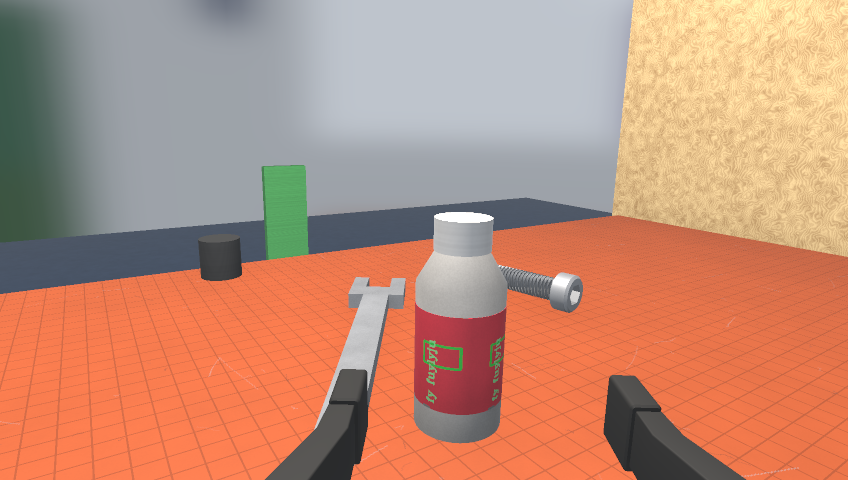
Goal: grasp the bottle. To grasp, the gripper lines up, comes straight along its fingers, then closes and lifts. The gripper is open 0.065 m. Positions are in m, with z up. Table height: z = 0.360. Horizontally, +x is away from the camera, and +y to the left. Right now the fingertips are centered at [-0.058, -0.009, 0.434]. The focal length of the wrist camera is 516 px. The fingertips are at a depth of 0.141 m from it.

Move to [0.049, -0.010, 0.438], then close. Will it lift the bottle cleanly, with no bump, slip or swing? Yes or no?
Yes
